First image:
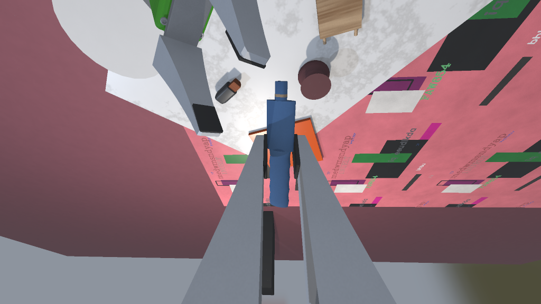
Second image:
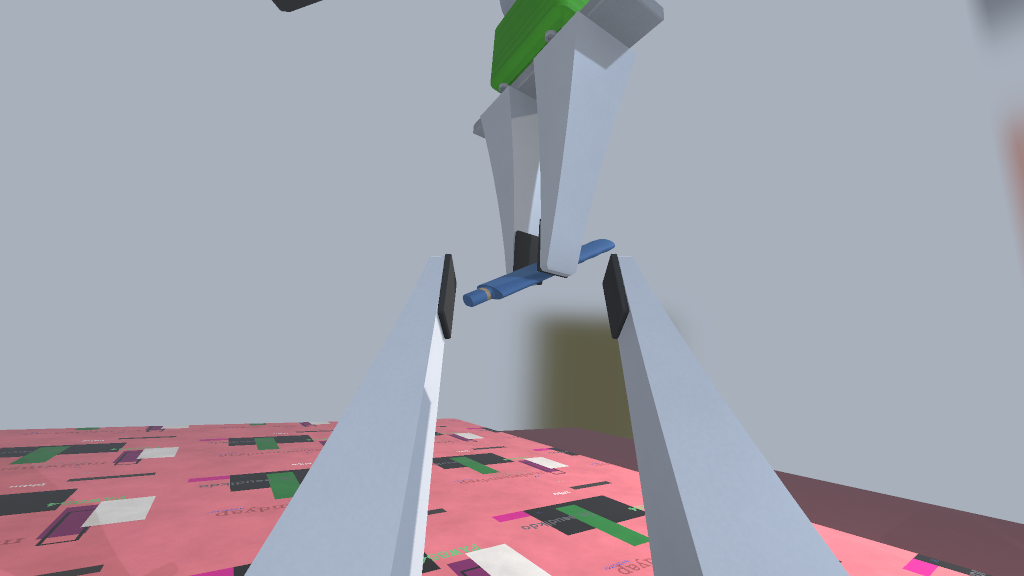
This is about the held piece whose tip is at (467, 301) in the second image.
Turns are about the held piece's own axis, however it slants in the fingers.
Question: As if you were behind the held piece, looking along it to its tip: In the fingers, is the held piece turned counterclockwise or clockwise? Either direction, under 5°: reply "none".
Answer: Counterclockwise

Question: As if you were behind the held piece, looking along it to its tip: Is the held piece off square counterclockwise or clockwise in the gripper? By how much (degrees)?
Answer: Counterclockwise, 19.7°

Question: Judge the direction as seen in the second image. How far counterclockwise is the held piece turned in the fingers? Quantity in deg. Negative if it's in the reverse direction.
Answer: -19.7

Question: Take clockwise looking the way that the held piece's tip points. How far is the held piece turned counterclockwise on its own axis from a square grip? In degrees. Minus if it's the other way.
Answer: 19.7
